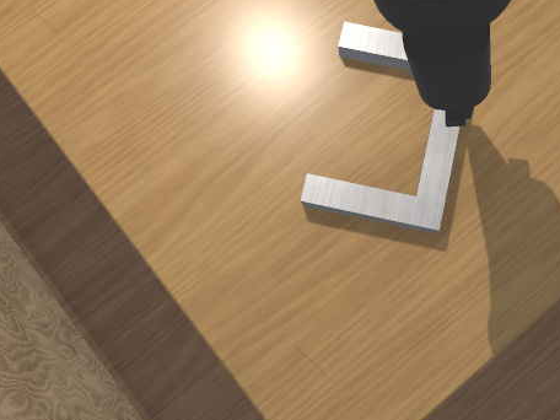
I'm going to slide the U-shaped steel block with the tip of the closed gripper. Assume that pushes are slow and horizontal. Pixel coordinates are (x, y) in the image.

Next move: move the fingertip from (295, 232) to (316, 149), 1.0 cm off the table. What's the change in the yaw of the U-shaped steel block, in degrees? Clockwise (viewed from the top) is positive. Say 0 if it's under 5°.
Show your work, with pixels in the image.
In the image, it goes mostly up.
The center of mass is at (407, 129).
The push's line passes left of the center of mass.
Pushing up, left of the center of mass, turns it clockwise.
Answer: 19
